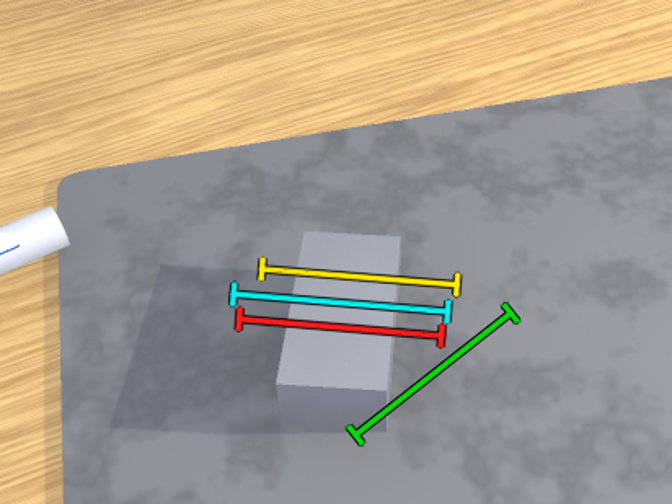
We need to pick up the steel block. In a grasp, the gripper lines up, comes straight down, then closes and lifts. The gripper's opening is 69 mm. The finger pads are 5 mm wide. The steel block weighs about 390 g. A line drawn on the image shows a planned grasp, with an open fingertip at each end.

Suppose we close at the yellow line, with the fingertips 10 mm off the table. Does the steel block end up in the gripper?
Yes
